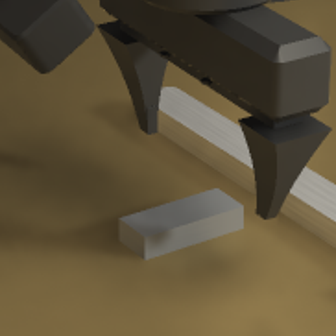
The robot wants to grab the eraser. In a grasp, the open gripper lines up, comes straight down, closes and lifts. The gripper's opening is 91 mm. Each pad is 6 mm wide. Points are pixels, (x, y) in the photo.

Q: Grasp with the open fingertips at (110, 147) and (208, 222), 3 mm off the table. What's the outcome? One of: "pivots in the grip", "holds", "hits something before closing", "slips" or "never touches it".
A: hits something before closing
